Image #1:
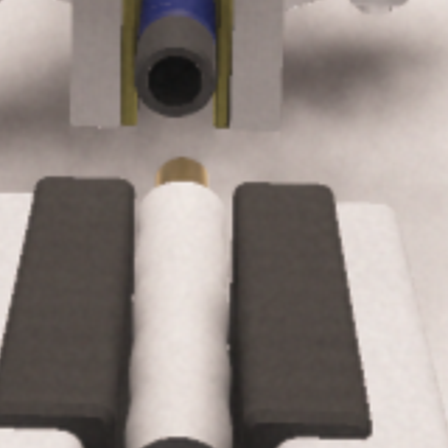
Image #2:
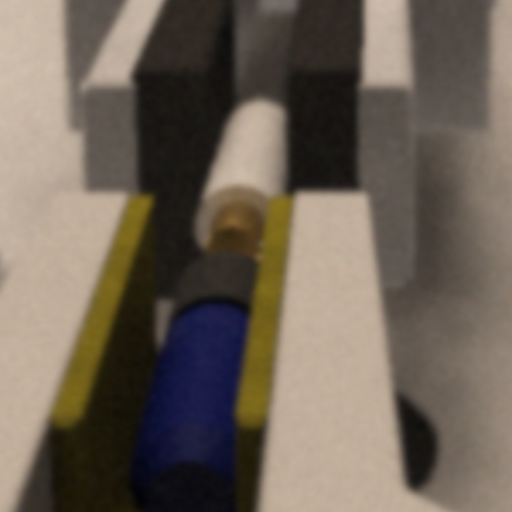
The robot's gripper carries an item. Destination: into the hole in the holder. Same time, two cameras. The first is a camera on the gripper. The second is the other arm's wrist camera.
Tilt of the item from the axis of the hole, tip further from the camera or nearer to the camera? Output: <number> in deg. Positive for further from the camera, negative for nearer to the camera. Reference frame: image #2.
-6.3

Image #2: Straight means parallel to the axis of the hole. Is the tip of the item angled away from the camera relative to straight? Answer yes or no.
no

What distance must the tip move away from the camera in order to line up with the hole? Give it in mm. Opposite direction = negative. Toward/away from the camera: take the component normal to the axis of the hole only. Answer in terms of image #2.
-3.2

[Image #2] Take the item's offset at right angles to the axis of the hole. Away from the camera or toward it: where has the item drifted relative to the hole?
Away from it
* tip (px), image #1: (182, 178)
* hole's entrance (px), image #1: (175, 81)
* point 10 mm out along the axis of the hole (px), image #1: (173, 129)
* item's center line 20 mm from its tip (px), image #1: (180, 333)
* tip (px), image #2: (232, 251)
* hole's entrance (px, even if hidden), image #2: (227, 297)
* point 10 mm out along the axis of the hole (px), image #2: (239, 236)
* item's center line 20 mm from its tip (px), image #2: (250, 175)
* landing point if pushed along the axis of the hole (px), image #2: (216, 334)
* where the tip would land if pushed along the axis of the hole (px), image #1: (184, 111)

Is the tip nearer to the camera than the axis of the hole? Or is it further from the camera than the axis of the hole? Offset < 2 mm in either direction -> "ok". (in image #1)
further

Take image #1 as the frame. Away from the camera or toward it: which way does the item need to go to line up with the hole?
toward
